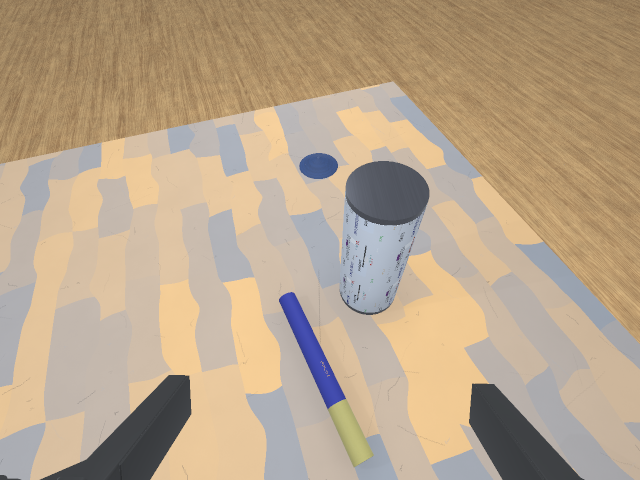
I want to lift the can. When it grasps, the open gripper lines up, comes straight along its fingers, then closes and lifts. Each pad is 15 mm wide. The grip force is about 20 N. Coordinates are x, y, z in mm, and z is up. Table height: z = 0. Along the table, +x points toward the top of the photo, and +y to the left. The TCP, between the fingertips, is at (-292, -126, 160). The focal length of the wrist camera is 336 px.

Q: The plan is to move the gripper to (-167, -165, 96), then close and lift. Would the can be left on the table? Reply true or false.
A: false

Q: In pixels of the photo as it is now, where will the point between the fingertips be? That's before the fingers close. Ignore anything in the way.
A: (380, 230)
